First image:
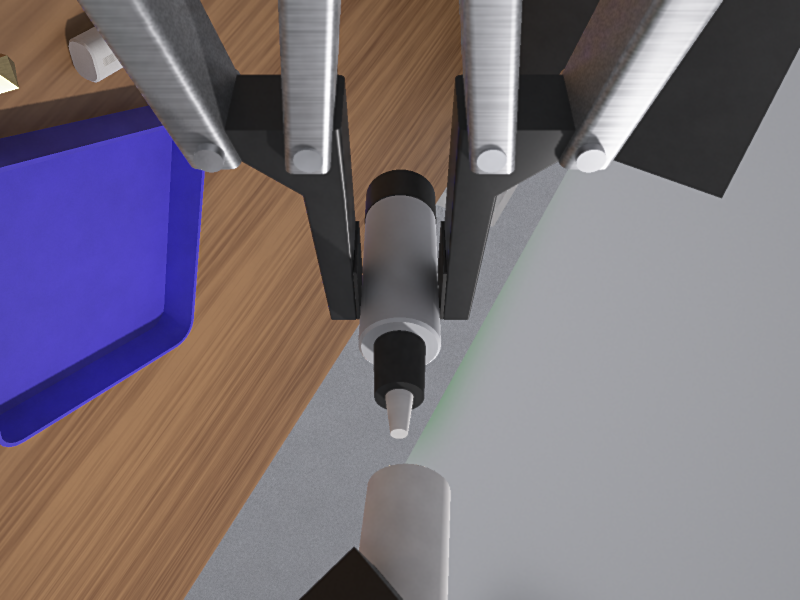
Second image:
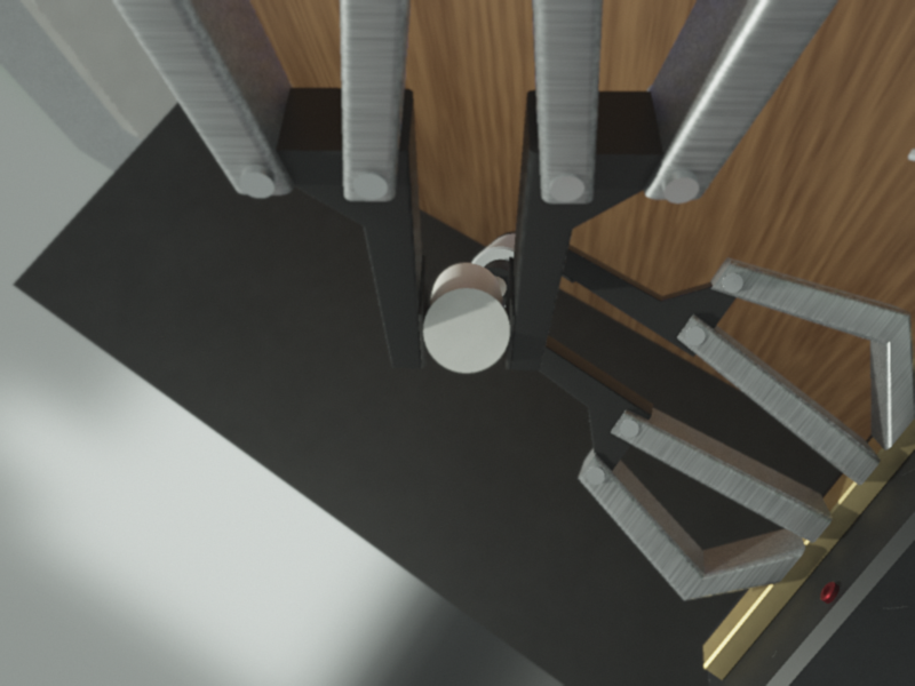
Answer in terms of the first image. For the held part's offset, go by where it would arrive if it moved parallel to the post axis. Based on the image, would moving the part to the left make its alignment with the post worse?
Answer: No
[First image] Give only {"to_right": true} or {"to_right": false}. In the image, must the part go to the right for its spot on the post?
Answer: {"to_right": false}
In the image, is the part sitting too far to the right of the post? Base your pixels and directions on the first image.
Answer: Yes
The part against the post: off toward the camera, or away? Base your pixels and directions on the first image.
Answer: away
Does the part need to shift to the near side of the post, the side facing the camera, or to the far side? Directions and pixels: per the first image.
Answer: near
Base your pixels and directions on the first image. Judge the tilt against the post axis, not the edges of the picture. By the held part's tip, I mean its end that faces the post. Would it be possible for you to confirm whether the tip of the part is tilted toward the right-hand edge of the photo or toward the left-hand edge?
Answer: It is tilted toward the right-hand edge.
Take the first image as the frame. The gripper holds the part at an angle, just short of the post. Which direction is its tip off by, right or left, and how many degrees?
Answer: Right, 4 degrees
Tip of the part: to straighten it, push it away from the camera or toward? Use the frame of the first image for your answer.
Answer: Toward
